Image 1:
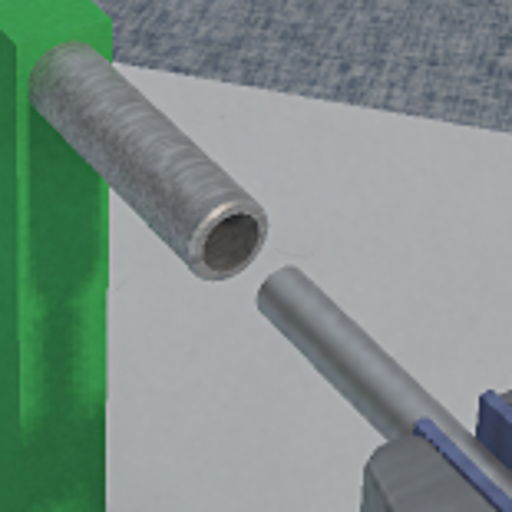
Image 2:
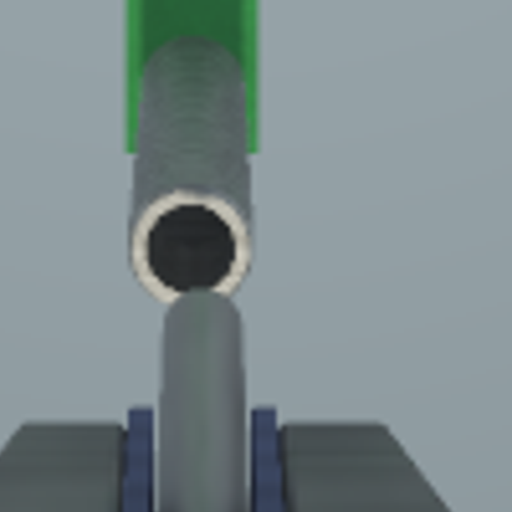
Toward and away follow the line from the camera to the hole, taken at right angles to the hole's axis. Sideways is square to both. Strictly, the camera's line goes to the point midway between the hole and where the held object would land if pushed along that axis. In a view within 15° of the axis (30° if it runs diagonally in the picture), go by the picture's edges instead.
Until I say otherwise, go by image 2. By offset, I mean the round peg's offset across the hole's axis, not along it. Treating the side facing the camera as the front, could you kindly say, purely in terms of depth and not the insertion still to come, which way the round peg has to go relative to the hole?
Toward the front
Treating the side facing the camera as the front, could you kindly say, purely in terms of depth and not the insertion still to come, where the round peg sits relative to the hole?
Behind it
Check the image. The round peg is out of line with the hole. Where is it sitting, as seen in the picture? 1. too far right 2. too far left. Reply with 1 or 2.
1
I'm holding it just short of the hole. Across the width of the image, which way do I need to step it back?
To the left.
